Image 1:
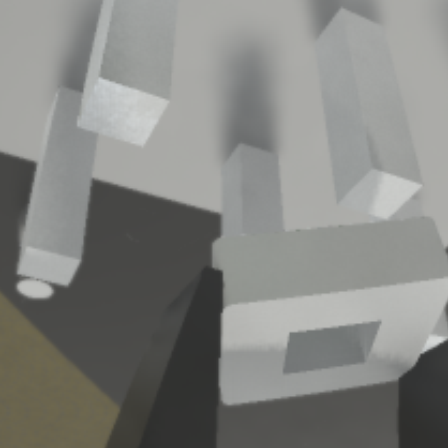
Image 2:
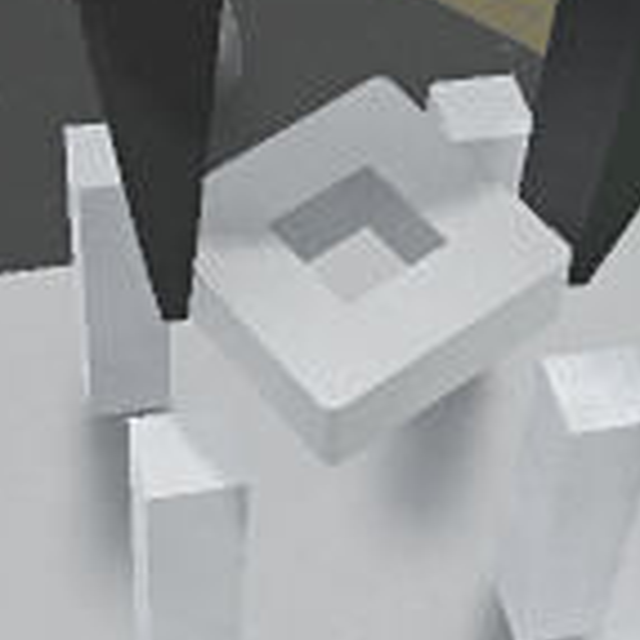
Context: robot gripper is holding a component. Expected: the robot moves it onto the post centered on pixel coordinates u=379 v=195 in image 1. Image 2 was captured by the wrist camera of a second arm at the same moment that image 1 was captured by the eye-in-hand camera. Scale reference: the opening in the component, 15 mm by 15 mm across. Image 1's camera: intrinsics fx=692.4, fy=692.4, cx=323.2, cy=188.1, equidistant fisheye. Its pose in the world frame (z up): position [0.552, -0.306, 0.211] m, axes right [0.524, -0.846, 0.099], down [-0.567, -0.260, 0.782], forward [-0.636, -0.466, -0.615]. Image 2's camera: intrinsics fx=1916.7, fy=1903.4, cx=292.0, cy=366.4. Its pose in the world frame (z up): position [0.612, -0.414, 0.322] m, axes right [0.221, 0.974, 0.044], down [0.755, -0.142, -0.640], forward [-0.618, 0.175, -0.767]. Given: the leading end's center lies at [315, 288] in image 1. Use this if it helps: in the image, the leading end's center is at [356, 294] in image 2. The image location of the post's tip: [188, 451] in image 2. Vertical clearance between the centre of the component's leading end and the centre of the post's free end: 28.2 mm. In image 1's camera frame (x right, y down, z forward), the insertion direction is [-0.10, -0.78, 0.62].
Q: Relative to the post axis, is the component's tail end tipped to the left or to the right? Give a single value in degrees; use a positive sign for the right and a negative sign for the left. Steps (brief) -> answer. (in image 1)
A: Leading end at [315, 288]
10 mm back along its center line: [327, 338]
If it were straight, that would be at [320, 340]
The difference has a component of 7.2 px to the right
At about 6.02 px/mm, that's 7.2 / 6.02 = 1.2 mm
Its tail end leans asin(1.2 / 10) = 7° that way, so its leading end points to the left
Answer: +7
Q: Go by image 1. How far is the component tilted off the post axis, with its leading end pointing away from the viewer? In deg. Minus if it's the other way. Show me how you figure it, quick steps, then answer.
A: Leading end at [315, 288]
10 mm back along its center line: [327, 338]
If it were straight, that would be at [320, 340]
The difference has a component of 0.3 px toward the viewer
At about 2.61 px/mm, that's 0.3 / 2.61 = 0.1 mm
Its tail end leans asin(0.1 / 10) = 1° that way, so its leading end points away from the viewer
Answer: +1
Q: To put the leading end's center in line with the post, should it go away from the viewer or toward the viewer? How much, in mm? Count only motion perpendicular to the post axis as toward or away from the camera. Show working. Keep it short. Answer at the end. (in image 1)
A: Image 1: leading end at [315, 288], post at [379, 195]
Image 2: leading end at [356, 294], post at [188, 451]
Let g be the gap along the axis, d the offset away from image 1's camera, and s the offset to the right in image 1
s ≈ -14.9 mm
In image 1 it looks 13.8 mm out along the axis: 0.8 g + 0.6 d + 0.04 s = 13.8
In image 2 it looks 20.2 mm across the axis (right is positive): -0.76 d - 0.65 s = 20.2
Solving: g = 28.4 mm, d = -13.8 mm
Answer: away, 13.8 mm
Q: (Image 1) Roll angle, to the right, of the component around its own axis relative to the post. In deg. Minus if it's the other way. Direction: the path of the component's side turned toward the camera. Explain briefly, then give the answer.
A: Across its leading end, its midline runs from [212, 299] to [411, 276]
Matched to the post, that would run from [221, 274] to [394, 299]
So it's rolled about 24° to the left
Answer: -24
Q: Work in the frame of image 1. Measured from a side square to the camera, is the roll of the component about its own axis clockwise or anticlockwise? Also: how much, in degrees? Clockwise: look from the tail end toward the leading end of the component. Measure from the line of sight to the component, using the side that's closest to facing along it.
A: clockwise, 14 degrees
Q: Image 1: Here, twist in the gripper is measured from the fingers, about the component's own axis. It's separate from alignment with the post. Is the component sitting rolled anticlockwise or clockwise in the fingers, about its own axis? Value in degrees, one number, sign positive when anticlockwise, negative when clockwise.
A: +25
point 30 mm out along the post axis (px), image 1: [402, 320]
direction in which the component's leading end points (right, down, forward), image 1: [-0.22, -0.75, 0.62]
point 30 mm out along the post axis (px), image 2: [188, 298]
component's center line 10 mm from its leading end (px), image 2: [357, 244]
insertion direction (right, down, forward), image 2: [-0.04, 0.64, 0.77]
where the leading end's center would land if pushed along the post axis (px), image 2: [341, 437]
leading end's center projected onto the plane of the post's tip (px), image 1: [301, 164]
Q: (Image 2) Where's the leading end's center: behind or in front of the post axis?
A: behind
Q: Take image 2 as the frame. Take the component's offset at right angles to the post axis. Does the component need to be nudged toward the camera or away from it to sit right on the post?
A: Toward it
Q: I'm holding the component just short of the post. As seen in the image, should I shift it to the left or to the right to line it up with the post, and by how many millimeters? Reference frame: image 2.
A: To the left, 20.0 mm
